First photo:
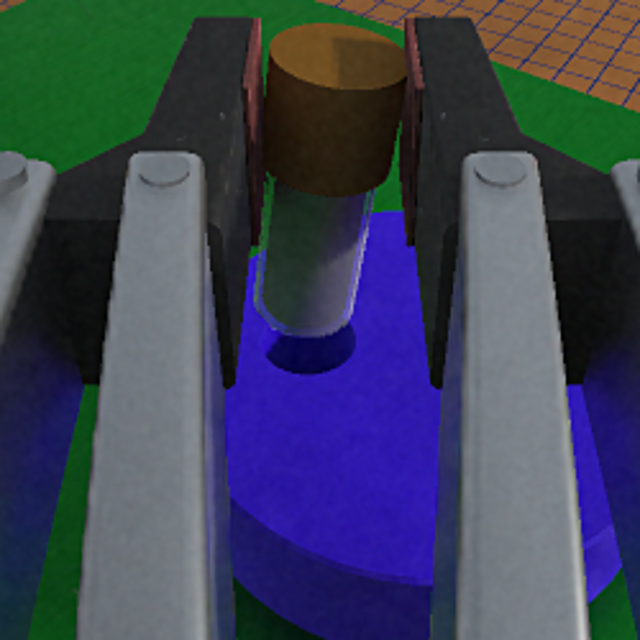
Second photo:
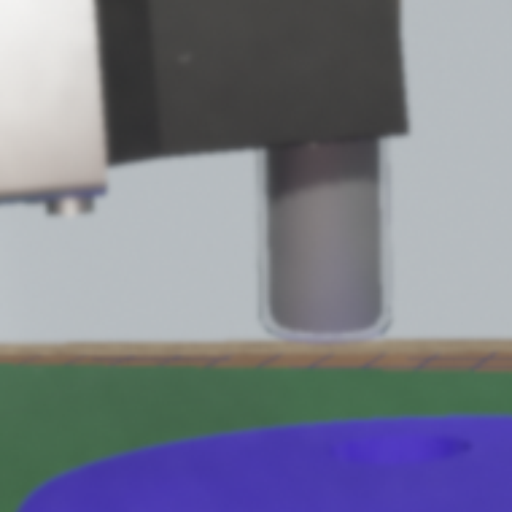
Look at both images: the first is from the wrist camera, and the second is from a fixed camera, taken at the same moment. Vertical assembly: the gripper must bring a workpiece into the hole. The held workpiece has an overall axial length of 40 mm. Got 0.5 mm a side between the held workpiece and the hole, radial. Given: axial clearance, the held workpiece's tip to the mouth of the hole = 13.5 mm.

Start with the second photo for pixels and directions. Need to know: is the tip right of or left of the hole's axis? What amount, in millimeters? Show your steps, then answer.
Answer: Tip at (325, 328), hole at (399, 448)
Gap along the axis ≈ 13.5 mm
Pushed straight in, it lands at (336, 453)
Its miss has a component of 63.5 px left
Scale that way ≈ 9.53 px/mm
Offset = 63.5 / 9.53 = 6.7 mm
So: 6.7 mm left
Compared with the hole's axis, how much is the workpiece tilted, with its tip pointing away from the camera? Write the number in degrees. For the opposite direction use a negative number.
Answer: 7
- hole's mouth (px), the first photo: (307, 339)
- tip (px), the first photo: (302, 307)
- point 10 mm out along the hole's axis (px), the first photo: (306, 293)
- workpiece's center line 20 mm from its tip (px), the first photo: (319, 193)
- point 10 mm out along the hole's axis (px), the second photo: (391, 356)
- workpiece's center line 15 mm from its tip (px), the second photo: (322, 191)
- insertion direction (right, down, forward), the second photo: [0.09, 1.00, 0.01]
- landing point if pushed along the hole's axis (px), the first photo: (304, 371)
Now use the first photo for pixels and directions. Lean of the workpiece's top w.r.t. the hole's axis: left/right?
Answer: right
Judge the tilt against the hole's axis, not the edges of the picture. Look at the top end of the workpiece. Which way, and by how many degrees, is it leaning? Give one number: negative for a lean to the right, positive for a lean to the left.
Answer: -7°
